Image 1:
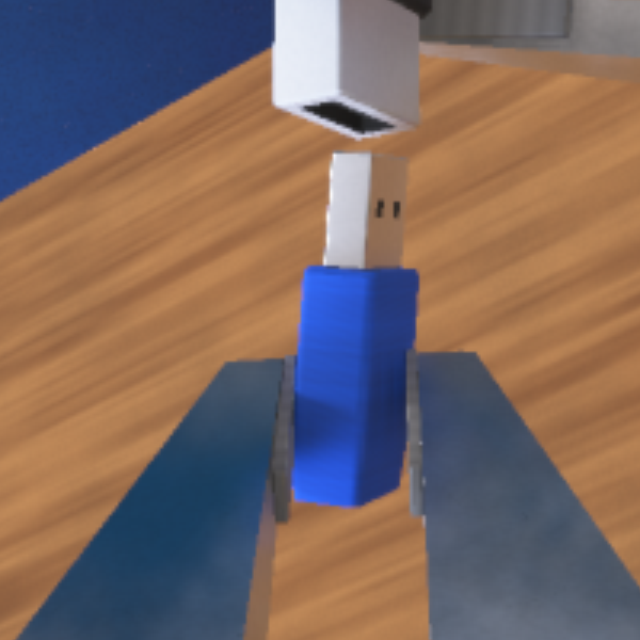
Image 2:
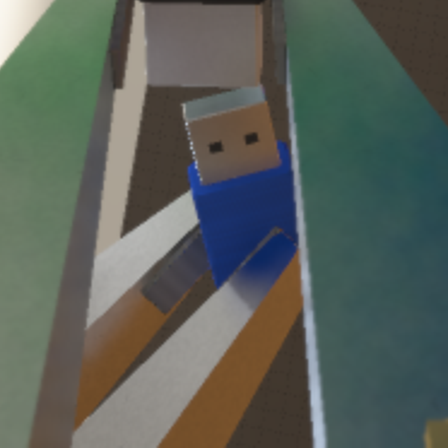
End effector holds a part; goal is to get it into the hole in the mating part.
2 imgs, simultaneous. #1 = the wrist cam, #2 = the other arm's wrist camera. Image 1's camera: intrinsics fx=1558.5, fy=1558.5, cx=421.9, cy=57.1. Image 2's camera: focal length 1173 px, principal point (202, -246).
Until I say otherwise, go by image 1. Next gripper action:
Swing the part's rear end 4 deg right and 13 deg closer to the camera, pivoting on its tip. Roll it 13 deg counterclockwise, as seen from its rear end. Move the part 2 mm left and 2 mm closer to the camera. Then slide it straight in.
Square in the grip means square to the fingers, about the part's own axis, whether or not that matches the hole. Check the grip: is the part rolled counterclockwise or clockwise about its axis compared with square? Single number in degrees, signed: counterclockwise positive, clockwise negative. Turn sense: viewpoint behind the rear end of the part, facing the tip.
19
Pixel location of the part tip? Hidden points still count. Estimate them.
(372, 154)
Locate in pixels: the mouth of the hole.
(348, 117)
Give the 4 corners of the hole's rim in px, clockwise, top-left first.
(296, 107), (335, 100), (398, 127), (361, 134)
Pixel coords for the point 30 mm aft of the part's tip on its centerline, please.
(351, 441)
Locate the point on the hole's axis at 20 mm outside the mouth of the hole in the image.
(348, 306)
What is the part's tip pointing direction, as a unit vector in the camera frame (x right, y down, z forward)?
[0.07, -0.99, 0.09]
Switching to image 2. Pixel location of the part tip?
(223, 101)
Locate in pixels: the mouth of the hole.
(205, 74)
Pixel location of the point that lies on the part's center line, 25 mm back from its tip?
(255, 234)
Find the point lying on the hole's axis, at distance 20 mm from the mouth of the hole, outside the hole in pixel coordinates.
(209, 199)
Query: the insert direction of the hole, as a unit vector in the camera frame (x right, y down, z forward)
[-0.03, -0.98, -0.19]
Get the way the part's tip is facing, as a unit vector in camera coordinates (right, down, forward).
[-0.20, -0.91, -0.35]
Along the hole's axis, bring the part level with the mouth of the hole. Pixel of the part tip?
(223, 78)
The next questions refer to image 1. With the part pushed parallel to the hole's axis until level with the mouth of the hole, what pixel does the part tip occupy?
(371, 121)
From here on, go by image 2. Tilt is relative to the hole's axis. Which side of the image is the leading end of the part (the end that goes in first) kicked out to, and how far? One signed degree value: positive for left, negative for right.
10°
